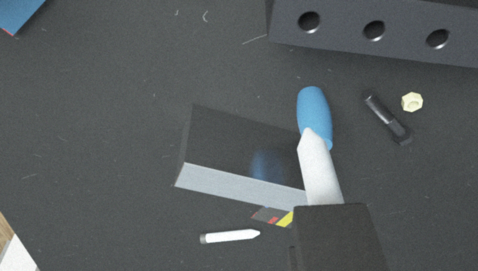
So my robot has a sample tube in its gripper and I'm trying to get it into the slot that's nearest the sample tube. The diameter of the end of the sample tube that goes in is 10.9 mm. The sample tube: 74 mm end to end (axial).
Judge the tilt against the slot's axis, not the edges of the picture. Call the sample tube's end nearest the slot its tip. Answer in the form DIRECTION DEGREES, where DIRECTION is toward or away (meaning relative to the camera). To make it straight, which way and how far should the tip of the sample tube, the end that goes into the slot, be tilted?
toward 4
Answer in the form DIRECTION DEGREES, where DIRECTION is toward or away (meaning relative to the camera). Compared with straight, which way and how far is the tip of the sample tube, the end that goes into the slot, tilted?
away 4
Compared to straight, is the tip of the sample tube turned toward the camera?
No
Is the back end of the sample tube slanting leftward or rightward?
It slants rightward.
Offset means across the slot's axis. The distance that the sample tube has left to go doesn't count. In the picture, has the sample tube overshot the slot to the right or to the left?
It has overshot to the left.
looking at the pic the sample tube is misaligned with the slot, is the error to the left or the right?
to the left
